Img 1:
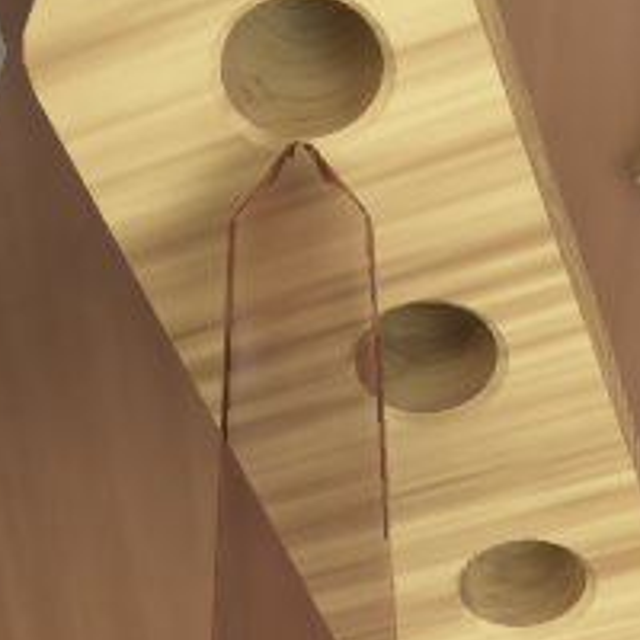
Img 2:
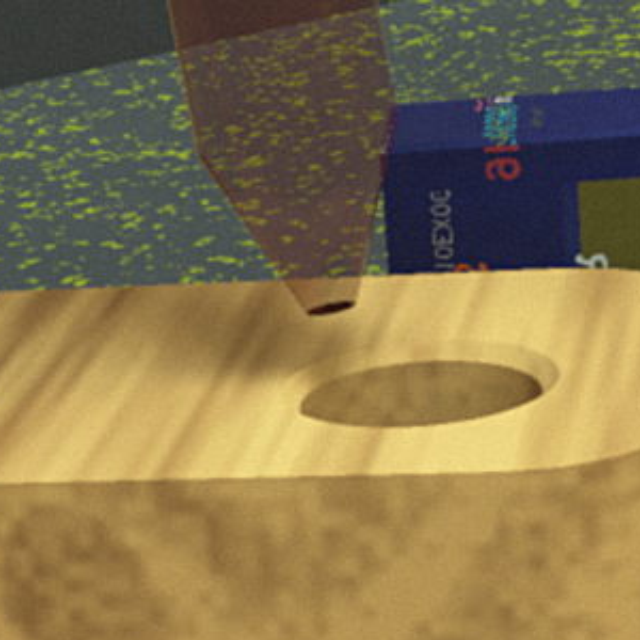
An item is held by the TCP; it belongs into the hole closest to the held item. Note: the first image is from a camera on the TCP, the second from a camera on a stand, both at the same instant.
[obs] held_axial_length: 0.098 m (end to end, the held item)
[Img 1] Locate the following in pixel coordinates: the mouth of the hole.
(301, 73)
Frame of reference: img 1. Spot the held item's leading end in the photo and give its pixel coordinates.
(300, 154)
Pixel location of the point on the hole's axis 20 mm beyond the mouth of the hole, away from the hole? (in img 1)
(301, 188)
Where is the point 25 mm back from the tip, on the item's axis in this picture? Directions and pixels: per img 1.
(301, 344)
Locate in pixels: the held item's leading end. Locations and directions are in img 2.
(331, 308)
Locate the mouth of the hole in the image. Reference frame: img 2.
(419, 381)
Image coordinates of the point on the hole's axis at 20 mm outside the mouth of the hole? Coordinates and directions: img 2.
(397, 72)
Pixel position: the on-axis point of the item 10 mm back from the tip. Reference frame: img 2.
(301, 157)
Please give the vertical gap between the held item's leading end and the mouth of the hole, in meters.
0.004
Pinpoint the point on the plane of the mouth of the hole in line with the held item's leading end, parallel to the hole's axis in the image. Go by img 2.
(336, 373)
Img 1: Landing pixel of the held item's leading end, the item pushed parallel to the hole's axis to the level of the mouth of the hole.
(300, 130)
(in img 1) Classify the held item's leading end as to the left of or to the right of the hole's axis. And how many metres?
0.000 m
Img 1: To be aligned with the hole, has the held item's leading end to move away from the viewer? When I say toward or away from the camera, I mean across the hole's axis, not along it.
No
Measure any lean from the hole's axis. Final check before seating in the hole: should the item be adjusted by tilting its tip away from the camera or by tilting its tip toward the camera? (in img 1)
It should be adjusted by tilting its tip 7° away from the camera.
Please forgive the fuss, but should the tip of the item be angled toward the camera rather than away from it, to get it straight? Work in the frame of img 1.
No
